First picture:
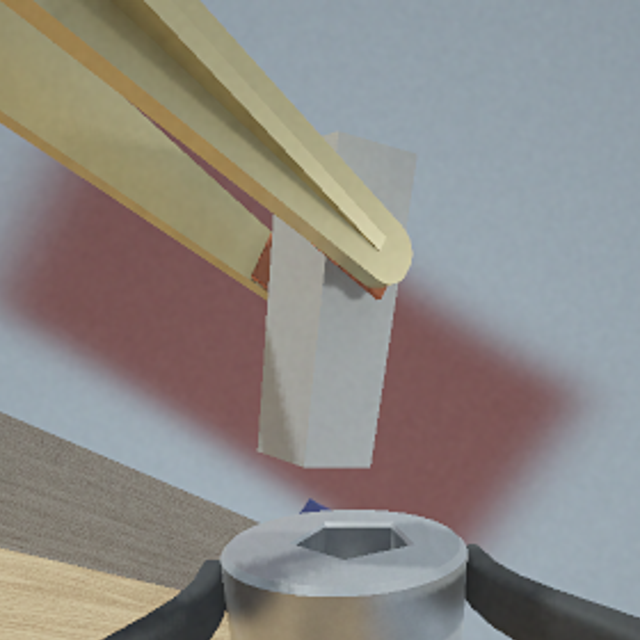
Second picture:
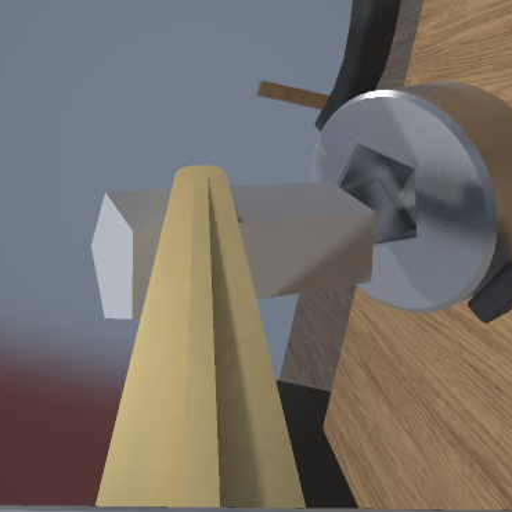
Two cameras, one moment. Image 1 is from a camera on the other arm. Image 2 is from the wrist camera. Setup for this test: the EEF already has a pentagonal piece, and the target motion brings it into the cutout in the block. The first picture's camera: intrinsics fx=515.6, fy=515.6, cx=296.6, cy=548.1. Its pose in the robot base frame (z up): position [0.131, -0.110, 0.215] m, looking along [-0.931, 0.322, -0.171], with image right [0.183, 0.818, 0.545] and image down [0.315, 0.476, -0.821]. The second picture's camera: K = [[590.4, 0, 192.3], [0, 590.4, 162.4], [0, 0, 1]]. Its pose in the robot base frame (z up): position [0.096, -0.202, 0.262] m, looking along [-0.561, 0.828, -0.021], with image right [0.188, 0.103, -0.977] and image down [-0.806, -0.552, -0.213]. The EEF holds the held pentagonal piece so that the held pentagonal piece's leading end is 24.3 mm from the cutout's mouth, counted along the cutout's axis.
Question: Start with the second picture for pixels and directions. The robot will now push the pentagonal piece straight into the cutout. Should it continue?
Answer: No. Swing the pentagonal piece's back end 9° down in the image and 2° towards the camera, pivoting on its leading end. Move the pentagonal piece 7.5 mm up in the image and 5.7 mm away from the camera. Then push it straight in.
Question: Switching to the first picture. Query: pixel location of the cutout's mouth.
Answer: (352, 537)
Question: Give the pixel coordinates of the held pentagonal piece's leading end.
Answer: (316, 455)
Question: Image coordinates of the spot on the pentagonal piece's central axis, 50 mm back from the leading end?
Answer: (339, 244)
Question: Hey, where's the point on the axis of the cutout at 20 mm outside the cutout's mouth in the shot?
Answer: (350, 468)
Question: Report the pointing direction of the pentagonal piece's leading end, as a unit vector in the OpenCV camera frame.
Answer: [-0.10, 0.93, 0.37]
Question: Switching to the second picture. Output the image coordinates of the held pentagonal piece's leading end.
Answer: (339, 237)
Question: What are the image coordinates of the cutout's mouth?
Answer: (375, 198)
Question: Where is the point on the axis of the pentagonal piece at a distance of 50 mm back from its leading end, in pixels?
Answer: (177, 254)
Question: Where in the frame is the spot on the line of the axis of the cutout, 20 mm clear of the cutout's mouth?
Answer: (328, 212)
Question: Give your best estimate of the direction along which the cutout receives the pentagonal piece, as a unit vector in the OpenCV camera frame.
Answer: [0.84, -0.16, 0.52]
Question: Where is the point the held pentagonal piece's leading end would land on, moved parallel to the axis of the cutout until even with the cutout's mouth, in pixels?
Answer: (397, 218)
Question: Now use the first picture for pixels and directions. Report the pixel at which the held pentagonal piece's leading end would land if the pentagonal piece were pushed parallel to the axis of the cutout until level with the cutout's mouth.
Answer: (320, 541)
